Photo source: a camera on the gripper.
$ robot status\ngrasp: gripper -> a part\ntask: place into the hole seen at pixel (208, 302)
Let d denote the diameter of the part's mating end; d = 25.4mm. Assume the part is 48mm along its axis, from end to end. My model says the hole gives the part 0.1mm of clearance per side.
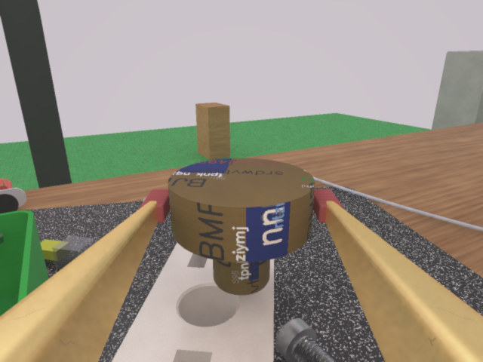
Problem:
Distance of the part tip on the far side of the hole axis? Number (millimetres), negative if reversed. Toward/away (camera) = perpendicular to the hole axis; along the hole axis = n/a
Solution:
7.7
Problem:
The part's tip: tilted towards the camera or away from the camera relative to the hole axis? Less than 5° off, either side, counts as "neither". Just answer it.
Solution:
neither
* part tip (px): (241,277)
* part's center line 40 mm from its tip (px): (241,195)
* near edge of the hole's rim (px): (207,324)
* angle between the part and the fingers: 90°
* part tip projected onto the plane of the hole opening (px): (241,289)
